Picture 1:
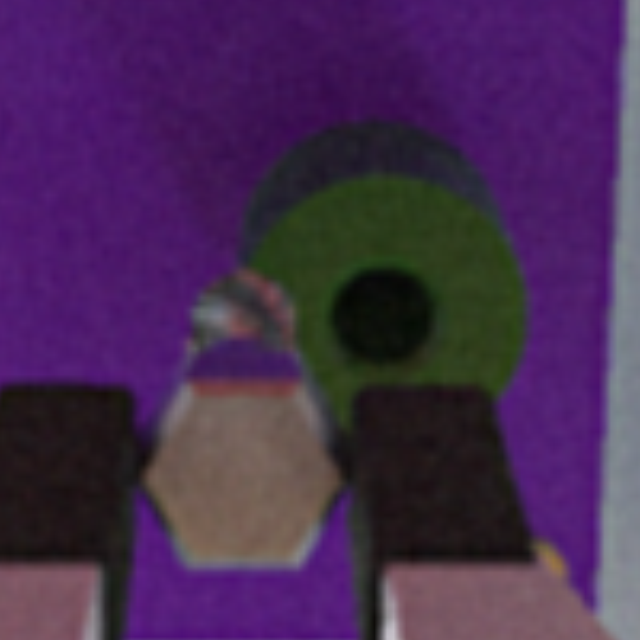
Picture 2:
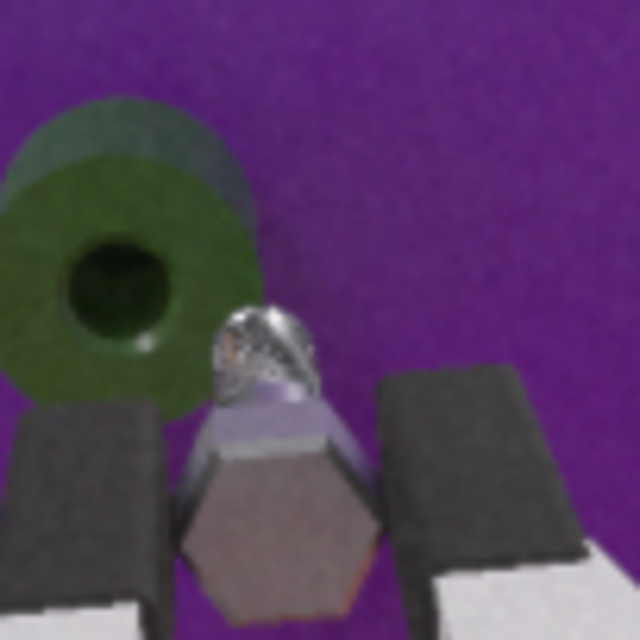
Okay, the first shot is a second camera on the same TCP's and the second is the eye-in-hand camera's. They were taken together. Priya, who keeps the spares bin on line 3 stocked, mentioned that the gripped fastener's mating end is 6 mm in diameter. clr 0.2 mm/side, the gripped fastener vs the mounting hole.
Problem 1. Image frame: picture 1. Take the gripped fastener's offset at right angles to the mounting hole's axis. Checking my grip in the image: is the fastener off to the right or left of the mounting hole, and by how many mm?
Left, 8.2 mm
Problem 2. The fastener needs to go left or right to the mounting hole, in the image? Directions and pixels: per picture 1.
Right
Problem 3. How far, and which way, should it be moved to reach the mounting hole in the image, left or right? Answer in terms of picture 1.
8.2 mm right
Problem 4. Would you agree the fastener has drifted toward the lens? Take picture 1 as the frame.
Yes
